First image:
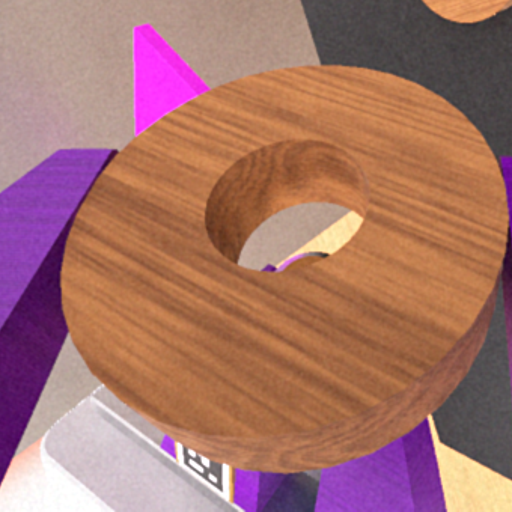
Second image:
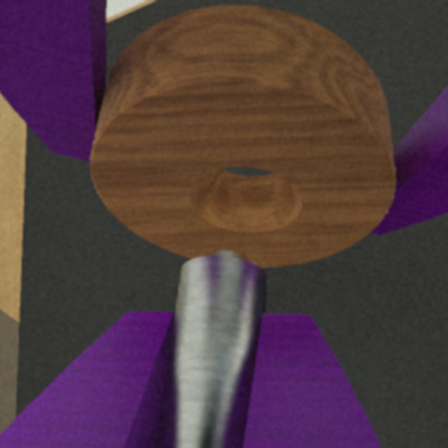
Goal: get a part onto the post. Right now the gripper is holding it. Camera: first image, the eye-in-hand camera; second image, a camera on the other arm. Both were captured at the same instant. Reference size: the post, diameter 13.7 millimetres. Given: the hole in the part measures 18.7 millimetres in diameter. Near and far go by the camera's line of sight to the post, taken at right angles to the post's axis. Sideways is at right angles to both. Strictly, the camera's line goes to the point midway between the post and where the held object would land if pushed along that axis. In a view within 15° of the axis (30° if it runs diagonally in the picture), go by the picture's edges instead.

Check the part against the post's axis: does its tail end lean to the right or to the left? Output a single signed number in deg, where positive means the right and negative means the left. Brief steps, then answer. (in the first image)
Leading end at [308, 258]
10 mm back along its center line: [292, 213]
If it were straight, that would be at [294, 215]
The difference has a component of 1.4 px to the left
At about 8.69 px/mm, that's 1.4 / 8.69 = 0.2 mm
Its tail end leans asin(0.2 / 10) = 1° that way, so its leading end points to the right
Answer: -1

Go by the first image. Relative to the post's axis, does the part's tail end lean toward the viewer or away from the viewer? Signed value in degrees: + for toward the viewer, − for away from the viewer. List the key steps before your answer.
Leading end at [308, 258]
10 mm back along its center line: [292, 213]
If it were straight, that would be at [294, 215]
The difference has a component of 2.1 px away from the viewer
At about 6.84 px/mm, that's 2.1 / 6.84 = 0.3 mm
Its tail end leans asin(0.3 / 10) = 2° that way, so its leading end points toward the viewer
Answer: -2

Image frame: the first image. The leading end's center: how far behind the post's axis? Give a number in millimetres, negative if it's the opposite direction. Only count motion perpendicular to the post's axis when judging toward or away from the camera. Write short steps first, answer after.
The first image: leading end at [308, 258], post at [308, 284]
The second image: leading end at [246, 203], post at [226, 264]
Let g be the gap along the axis, d the offset away from the first image's camera, and s the offset to the right in the first image
s ≈ 1.0 mm
In the first image it looks 3.1 mm out along the axis: 0.49 g + 0.87 d - 0.01 s = 3.1
In the second image it looks 10.5 mm out along the axis: 0.9 g - 0.35 d - 0.25 s = 10.5
Solving: g = 10.9 mm, d = -2.6 mm
Answer: -2.6
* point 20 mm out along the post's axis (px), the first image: [282, 206]
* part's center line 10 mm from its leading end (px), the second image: [249, 156]
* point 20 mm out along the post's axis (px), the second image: [236, 163]
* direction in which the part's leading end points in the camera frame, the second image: [-0.01, 0.93, -0.38]
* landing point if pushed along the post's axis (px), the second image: [241, 262]
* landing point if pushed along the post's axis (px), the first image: [319, 296]
